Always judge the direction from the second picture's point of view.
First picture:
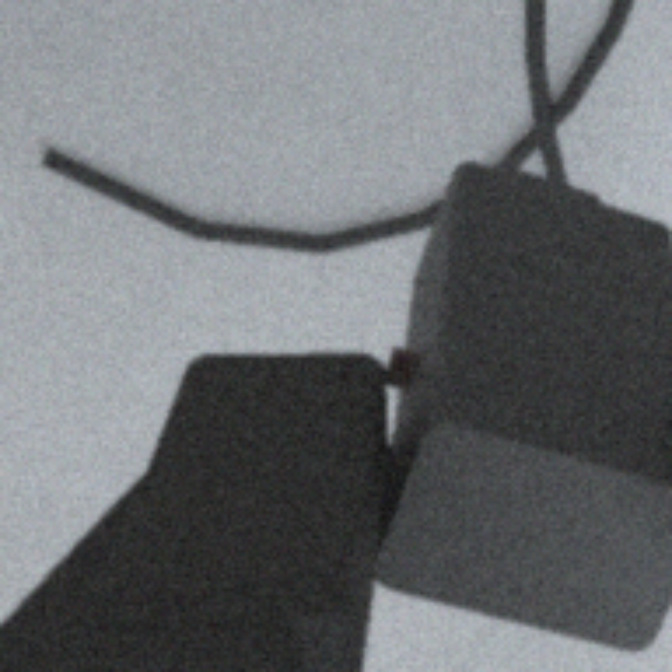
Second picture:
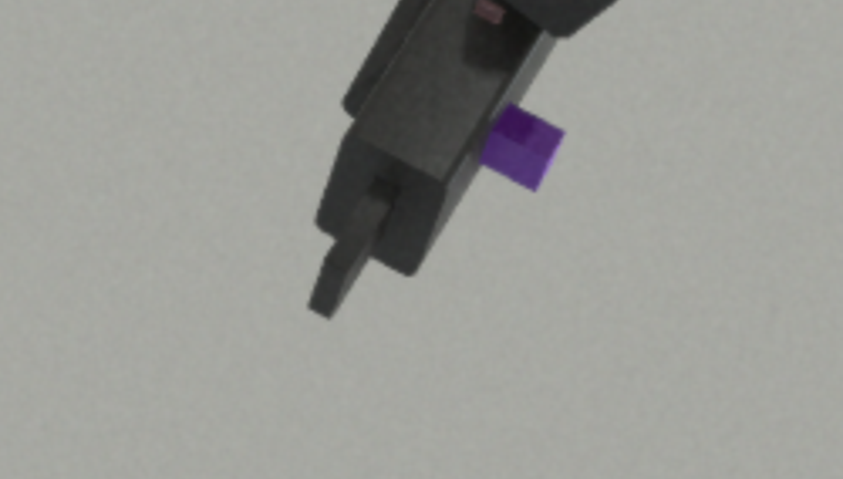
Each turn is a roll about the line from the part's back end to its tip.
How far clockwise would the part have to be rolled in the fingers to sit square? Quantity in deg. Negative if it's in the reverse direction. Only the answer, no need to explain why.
19.6
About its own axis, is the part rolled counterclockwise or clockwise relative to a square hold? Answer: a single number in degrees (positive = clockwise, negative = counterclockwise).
-19.6
